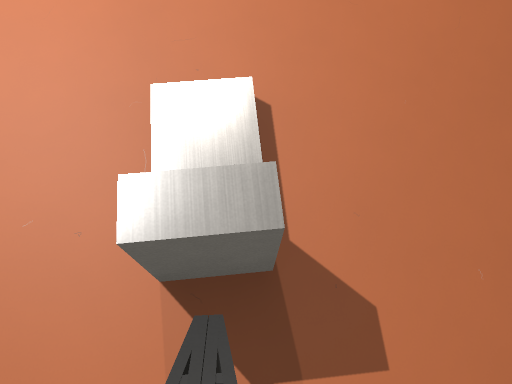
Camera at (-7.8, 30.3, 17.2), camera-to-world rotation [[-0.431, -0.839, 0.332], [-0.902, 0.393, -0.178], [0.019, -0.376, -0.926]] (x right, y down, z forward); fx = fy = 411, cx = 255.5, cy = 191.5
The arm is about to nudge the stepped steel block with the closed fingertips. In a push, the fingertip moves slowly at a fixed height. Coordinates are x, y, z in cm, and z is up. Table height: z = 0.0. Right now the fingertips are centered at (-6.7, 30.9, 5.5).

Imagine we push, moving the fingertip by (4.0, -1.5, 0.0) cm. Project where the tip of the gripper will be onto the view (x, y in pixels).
(202, 185)

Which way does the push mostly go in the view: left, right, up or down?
up

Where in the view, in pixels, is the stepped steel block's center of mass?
(208, 192)

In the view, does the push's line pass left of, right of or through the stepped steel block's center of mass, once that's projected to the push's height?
Through it

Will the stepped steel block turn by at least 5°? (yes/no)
no

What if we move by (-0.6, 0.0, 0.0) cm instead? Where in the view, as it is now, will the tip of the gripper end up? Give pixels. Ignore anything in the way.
(217, 353)
